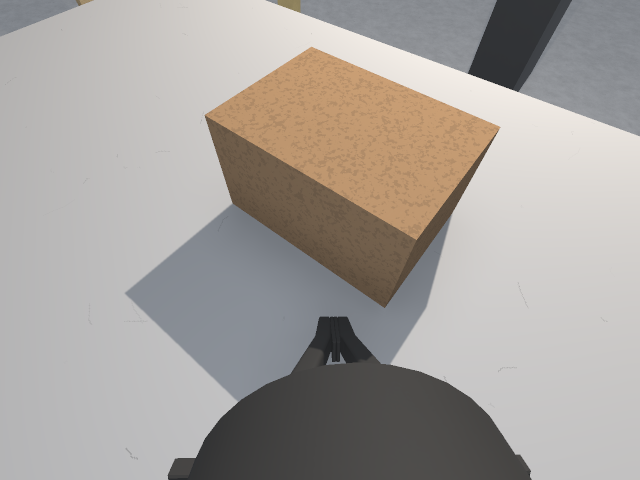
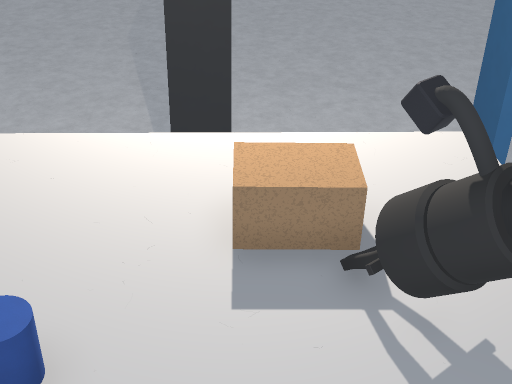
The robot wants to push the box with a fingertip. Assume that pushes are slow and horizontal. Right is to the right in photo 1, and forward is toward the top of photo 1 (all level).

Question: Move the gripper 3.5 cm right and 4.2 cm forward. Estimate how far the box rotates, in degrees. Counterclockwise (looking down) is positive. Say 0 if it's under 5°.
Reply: 20

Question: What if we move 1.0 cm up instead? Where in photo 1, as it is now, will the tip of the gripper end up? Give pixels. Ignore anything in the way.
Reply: (334, 318)
